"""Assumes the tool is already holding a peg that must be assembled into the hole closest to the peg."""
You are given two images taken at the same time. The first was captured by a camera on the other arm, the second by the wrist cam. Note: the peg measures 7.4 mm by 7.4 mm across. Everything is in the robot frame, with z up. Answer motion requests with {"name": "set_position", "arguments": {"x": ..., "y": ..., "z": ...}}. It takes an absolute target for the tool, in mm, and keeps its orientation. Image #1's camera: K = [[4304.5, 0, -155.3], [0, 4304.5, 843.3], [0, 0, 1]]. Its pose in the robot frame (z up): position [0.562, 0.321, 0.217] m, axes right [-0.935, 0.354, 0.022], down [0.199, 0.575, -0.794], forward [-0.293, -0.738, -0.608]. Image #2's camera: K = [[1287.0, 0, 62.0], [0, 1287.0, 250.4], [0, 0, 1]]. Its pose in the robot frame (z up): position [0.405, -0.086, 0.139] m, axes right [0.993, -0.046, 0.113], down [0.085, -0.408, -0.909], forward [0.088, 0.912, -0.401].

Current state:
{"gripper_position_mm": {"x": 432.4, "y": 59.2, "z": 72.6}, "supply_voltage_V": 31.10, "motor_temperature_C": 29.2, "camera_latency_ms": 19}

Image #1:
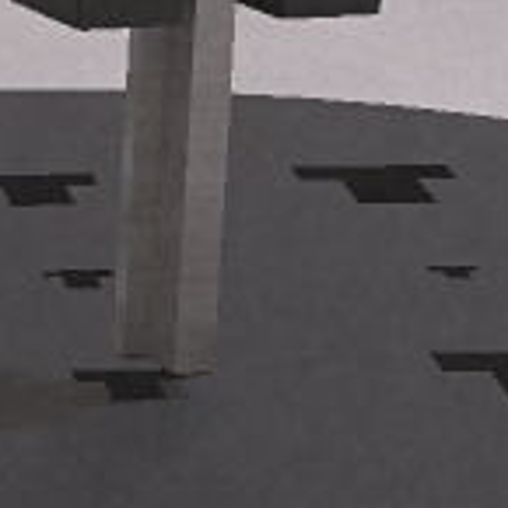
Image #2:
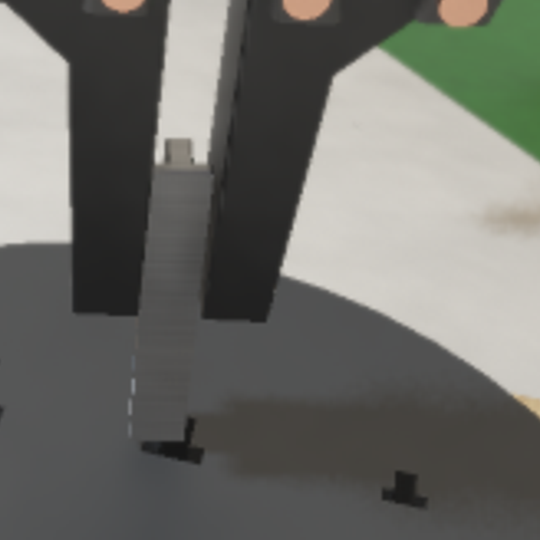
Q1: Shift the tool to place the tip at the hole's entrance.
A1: {"name": "set_position", "arguments": {"x": 435.6, "y": 58.6, "z": 71.1}}
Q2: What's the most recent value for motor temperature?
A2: 29.2 C
